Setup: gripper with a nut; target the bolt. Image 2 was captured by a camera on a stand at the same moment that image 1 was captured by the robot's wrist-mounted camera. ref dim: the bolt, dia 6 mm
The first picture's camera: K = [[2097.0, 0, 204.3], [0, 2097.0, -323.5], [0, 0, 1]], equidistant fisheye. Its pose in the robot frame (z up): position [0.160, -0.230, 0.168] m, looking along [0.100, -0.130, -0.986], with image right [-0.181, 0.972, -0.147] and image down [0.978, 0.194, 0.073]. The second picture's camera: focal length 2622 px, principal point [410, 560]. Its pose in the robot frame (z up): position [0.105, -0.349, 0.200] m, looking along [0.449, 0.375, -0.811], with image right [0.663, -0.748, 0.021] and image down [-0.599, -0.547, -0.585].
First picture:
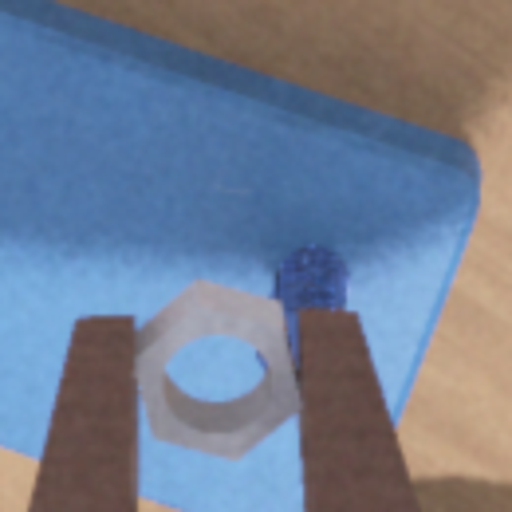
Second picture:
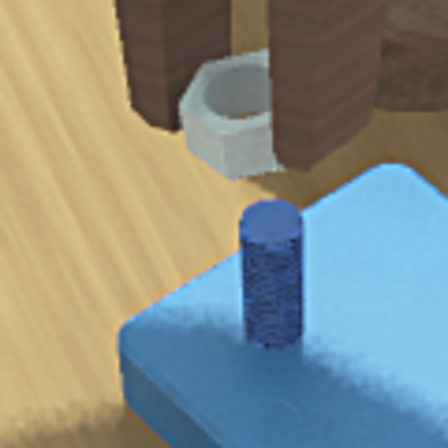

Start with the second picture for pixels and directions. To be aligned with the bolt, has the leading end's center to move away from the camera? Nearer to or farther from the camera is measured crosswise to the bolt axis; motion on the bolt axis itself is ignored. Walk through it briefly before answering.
The second picture: leading end at [253, 139], bolt at [271, 221]
The first picture: leading end at [216, 353], bolt at [294, 349]
Let g be the gap along the axis, d the offset away from the second picture's camera, and s the offset to the right in the second picture
s ≈ -1.3 mm
In the second picture it looks 6.8 mm out along the axis: 0.68 g + 0.73 d = 6.8
In the first picture it looks -4.7 mm across the axis (right is positive): 0.74 d - 0.67 s = -4.7
Solving: g = 18.1 mm, d = -7.5 mm
=> yes
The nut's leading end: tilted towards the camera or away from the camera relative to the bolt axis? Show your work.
Leading end at [253, 139]
10 mm back along its center line: [234, 44]
If it were straight, that would be at [250, 50]
The difference has a component of 8.0 px away from the camera
At about 8.66 px/mm, that's 8.0 / 8.66 = 0.9 mm
Its back end leans asin(0.9 / 10) = 5° that way, so its leading end points towards the camera
=> towards
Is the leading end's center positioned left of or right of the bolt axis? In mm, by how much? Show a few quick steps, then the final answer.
Leading end at [253, 139], bolt at [271, 221]
Gap along the axis ≈ 17.9 mm
Pushed straight on, it lands at [259, 283]
Its miss has a component of 14.1 px left
Scale that way ≈ 11.14 px/mm
Offset = 14.1 / 11.14 = 1.3 mm
=> left, 1.3 mm
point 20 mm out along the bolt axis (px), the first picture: [261, 465]
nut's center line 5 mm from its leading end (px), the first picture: [217, 384]
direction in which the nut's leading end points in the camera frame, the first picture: [-0.01, -0.08, 1.00]
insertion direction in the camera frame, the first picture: [0.15, -0.07, 0.99]
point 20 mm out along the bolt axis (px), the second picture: [266, 58]
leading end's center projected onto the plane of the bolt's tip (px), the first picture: [251, 260]
